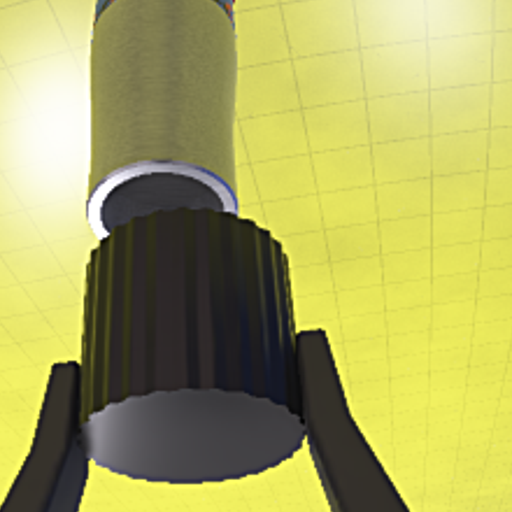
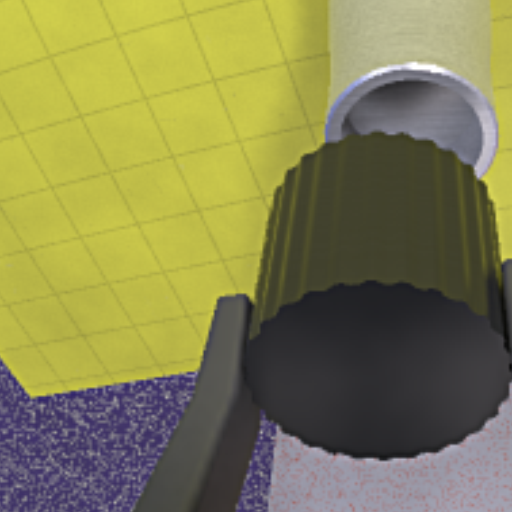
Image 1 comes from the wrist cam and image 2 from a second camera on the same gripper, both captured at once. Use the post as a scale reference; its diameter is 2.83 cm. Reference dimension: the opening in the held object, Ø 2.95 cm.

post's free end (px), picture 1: (162, 215)
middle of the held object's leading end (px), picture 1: (187, 274)
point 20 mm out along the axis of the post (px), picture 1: (162, 304)
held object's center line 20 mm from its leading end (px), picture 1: (190, 378)
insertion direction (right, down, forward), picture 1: [-0.03, -0.88, 0.47]
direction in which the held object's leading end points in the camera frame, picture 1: [-0.03, -0.88, 0.47]
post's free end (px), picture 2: (411, 141)
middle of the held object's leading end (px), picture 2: (382, 225)
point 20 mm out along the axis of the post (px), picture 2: (412, 218)
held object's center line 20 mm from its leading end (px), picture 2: (379, 319)
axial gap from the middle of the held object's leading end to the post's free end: 16.8 mm
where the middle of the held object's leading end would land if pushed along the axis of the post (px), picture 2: (384, 161)
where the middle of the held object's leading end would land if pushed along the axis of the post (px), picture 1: (186, 200)

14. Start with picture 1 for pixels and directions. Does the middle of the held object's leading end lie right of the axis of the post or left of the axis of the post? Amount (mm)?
4.4 mm right

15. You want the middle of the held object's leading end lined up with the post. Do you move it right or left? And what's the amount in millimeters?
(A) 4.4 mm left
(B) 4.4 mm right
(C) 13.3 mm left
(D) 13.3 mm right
A

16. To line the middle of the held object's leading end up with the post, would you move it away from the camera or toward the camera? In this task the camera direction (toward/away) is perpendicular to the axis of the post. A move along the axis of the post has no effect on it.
away
